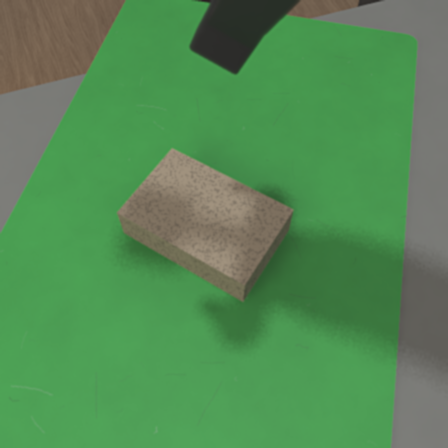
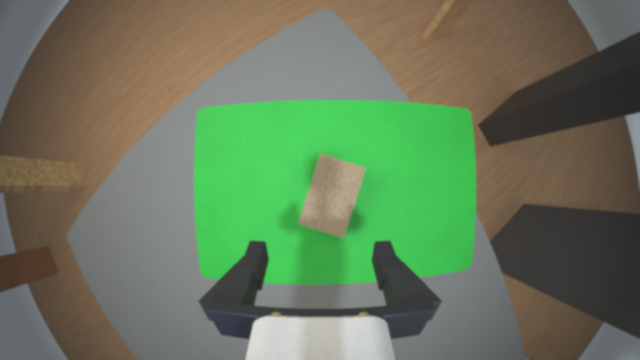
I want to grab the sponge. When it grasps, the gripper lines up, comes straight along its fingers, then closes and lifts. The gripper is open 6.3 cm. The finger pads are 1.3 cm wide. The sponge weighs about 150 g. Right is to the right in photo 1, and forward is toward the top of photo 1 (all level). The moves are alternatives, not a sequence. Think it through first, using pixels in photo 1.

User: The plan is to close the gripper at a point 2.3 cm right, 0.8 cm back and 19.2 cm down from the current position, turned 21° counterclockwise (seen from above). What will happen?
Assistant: Open fingertips: (261, 215) and (276, 299)
Their height above the table: 2.0 cm
Way in: a finger hits the sponge at (278, 205).
Answer: A finger hits the sponge on the way in.

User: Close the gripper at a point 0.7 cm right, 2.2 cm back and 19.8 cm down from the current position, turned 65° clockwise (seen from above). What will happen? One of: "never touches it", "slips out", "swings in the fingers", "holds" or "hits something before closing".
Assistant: Open fingertips: (197, 286) and (290, 270)
Their height above the table: 1.4 cm
Way in: clear.
The fingers overlap it by 1.6 cm from their tips.
They meet a corner or a slope.
That's too steep for friction to hold.
Answer: slips out
